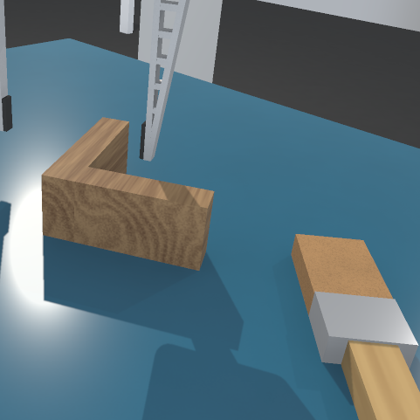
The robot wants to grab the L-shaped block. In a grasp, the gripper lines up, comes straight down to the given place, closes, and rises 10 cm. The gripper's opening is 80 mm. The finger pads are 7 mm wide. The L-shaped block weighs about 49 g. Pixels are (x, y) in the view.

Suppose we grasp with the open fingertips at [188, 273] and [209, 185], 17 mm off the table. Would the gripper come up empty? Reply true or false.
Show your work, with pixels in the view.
Way in: clear.
The fingers overlap it by 17 mm from their tips.
Width at the pads: 16 mm
Once gripped, the pads press on it head-on.
Weight: about 49 g
Center of mass: [110, 191], 53 mm horizontally from the middle of where it's gripped
The pads can hold that.
Answer: false
